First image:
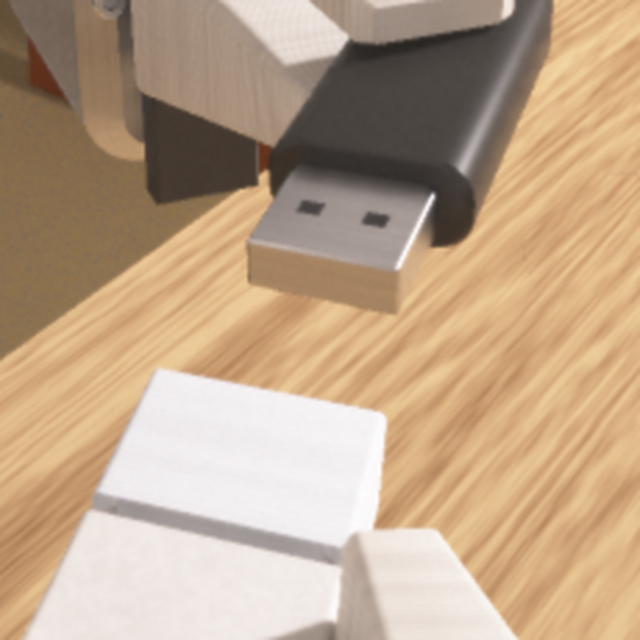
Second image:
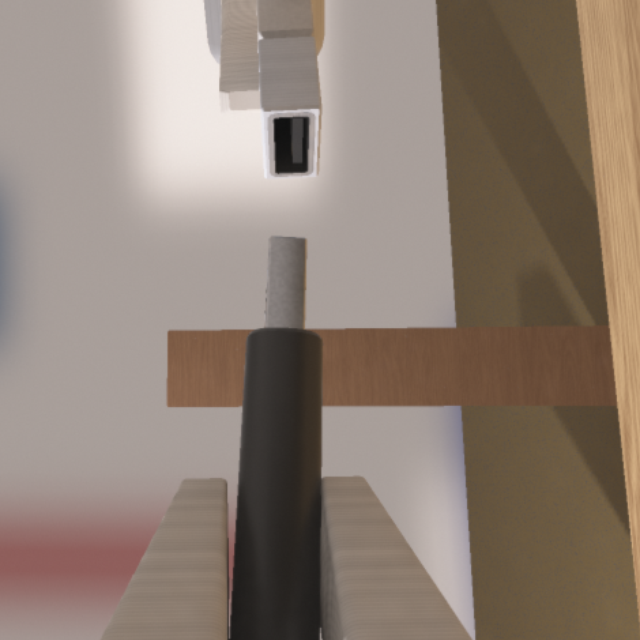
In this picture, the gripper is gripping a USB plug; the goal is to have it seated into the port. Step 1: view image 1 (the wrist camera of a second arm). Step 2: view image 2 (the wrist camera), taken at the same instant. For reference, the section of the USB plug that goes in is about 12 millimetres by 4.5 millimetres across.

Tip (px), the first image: [320, 278]
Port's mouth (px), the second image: [291, 146]
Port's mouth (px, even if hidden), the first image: [265, 435]
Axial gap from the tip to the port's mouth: 17.4 mm
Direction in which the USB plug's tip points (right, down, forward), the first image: [-0.43, 0.45, -0.78]
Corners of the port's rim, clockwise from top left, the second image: [273, 117], [309, 115], [308, 172], [275, 173]
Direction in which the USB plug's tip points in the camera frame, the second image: [0.06, -0.91, 0.42]
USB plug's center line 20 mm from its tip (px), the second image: [280, 416]
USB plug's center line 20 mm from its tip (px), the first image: [393, 147]
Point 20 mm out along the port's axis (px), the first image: [321, 277]
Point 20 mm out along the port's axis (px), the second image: [299, 272]
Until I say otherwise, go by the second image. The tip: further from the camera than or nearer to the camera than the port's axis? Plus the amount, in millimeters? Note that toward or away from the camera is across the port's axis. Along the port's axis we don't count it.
Further, 0.3 mm
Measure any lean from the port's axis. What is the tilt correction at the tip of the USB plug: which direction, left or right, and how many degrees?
Left, 5°
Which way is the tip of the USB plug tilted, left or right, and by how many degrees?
Right, 5 degrees
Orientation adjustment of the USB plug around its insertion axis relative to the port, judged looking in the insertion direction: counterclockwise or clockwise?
counterclockwise
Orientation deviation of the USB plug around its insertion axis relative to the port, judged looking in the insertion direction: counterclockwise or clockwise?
clockwise
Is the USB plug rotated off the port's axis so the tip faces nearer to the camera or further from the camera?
Nearer
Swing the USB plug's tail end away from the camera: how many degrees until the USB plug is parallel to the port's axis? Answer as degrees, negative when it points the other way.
-7
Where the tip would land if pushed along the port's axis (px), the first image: [270, 417]
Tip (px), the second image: [285, 255]
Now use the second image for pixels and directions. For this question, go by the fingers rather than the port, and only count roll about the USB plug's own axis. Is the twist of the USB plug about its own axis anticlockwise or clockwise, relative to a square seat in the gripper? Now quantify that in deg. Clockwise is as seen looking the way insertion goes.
Anticlockwise, 1 degree
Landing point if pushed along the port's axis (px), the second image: [280, 148]
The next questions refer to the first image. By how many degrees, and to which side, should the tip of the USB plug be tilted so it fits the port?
6° to the right
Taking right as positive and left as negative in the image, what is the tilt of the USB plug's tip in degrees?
-6°
